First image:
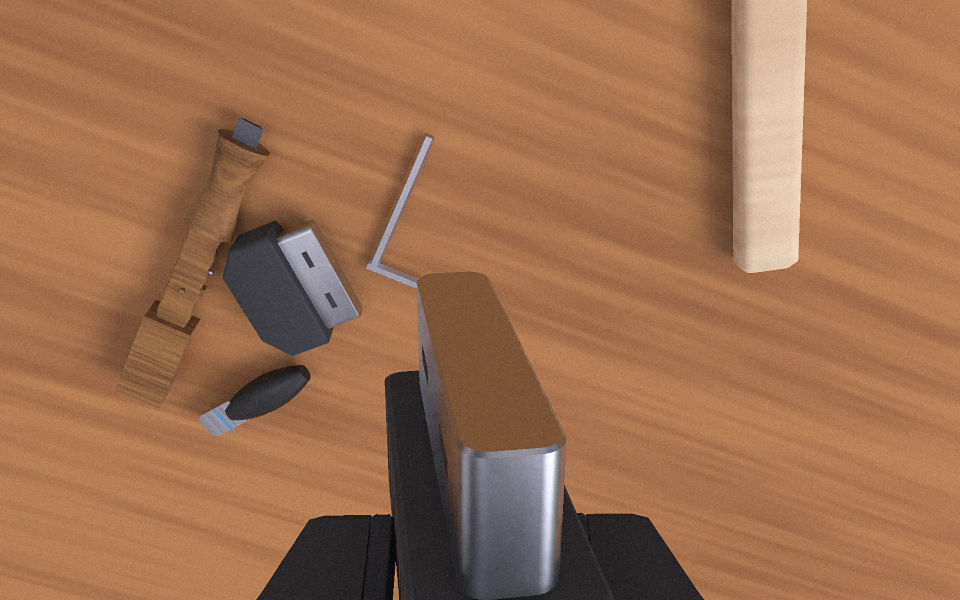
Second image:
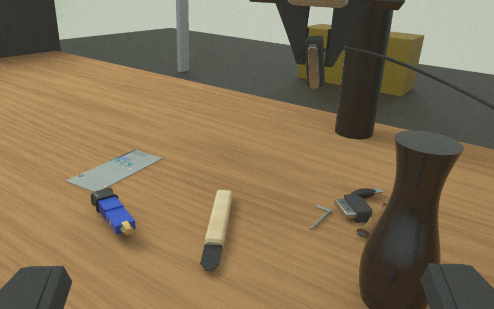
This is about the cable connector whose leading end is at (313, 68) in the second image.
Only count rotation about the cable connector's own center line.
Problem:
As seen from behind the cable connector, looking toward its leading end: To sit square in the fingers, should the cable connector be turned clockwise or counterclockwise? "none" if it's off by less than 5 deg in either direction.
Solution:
counterclockwise
